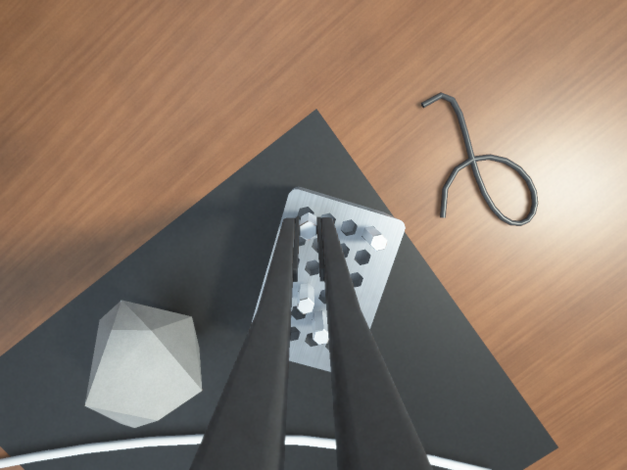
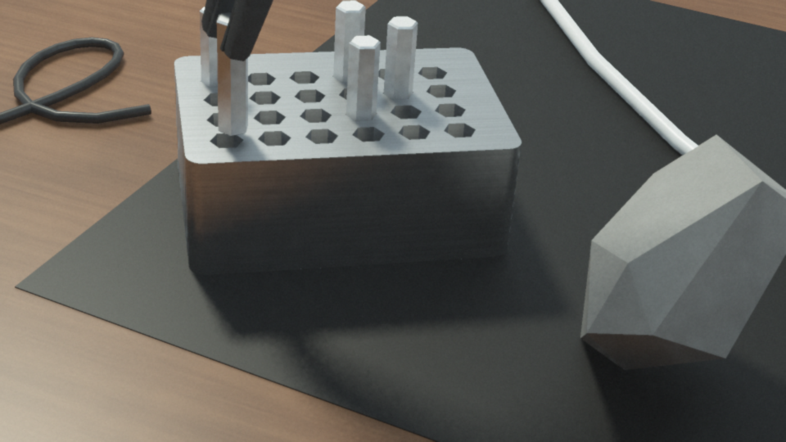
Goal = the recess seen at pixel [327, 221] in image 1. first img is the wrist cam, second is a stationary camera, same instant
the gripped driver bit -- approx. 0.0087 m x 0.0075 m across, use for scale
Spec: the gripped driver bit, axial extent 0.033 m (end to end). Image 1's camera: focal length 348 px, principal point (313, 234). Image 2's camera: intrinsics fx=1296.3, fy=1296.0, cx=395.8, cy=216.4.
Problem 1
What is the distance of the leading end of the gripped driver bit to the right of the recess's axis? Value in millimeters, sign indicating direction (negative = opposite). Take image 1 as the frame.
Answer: -9.7
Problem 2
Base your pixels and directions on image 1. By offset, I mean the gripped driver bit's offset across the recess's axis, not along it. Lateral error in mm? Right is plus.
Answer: -9.7 mm
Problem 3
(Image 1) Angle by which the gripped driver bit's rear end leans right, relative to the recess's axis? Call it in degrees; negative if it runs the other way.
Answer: -1
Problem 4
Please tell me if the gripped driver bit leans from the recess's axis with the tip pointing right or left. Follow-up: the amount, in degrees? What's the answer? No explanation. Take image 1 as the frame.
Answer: Right, 1 deg
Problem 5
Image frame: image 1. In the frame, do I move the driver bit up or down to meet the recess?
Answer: down
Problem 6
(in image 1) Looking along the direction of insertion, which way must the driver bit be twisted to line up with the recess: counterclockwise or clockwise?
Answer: clockwise
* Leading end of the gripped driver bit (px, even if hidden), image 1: (308, 220)
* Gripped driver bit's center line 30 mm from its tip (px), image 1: (308, 229)
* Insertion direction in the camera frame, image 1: [-0.01, -0.17, 0.98]
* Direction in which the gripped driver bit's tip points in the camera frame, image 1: [0.00, -0.17, 0.99]
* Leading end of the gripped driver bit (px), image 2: (233, 129)
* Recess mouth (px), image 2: (222, 119)
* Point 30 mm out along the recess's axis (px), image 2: (221, 20)
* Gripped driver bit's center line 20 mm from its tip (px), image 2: (232, 63)
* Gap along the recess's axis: 2.1 mm
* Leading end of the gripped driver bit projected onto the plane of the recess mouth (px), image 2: (233, 136)
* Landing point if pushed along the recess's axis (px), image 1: (308, 219)
